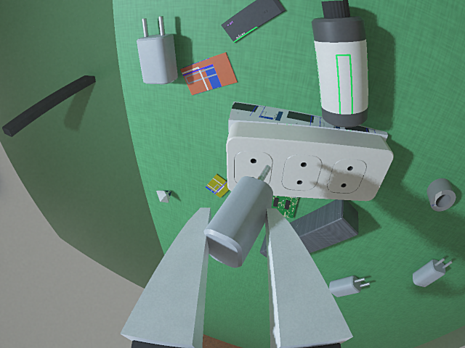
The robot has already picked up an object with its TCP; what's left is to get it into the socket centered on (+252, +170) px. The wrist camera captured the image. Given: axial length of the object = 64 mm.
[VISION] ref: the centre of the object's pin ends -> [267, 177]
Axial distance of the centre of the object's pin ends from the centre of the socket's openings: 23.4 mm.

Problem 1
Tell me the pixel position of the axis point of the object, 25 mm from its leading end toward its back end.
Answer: [252, 202]
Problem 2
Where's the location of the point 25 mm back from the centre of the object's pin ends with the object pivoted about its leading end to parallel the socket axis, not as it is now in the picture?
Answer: [266, 204]
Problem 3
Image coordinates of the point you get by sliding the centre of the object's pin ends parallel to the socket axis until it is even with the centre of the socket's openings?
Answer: [267, 156]
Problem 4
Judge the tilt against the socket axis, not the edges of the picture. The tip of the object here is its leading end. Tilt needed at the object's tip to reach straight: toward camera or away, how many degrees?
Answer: Away, 3°
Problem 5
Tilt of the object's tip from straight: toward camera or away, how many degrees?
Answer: Toward, 3°
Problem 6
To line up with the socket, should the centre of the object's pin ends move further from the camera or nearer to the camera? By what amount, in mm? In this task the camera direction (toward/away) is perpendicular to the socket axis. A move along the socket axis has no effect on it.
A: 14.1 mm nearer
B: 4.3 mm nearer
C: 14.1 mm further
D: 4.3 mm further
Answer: C
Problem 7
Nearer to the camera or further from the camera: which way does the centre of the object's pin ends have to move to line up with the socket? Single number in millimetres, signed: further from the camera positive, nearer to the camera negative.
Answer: 14.1
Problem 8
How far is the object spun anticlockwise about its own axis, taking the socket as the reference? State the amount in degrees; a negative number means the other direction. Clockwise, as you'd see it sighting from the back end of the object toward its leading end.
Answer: 0
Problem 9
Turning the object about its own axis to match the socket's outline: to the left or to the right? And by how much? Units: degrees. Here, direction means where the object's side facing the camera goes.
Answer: 0 degrees
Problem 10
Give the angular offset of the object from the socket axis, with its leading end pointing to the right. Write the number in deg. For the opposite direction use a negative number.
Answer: 21
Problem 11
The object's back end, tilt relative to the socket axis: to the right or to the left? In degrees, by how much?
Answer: 21 degrees left
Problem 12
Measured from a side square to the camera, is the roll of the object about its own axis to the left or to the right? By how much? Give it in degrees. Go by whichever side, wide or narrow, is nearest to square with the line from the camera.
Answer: 17 degrees left
